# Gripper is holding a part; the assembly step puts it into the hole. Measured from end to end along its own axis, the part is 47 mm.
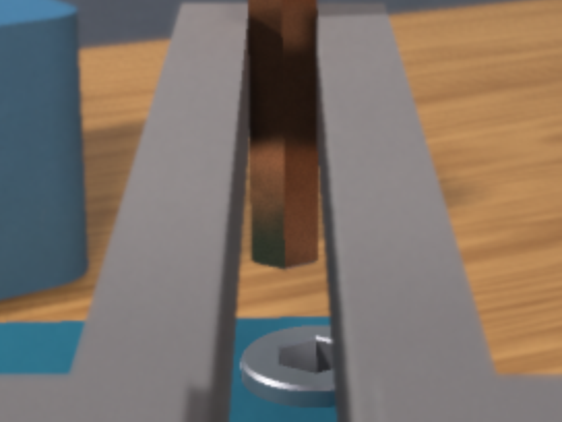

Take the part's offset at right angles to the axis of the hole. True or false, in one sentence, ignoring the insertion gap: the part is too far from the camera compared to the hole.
True, it is too far from the camera.
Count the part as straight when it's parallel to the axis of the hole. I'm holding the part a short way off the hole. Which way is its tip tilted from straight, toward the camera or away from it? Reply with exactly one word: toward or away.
away
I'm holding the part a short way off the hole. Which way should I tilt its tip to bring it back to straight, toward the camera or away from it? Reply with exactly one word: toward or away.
toward
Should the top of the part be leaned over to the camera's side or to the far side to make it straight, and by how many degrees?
To the far side, 3 degrees.
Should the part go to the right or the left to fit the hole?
It should go to the right.
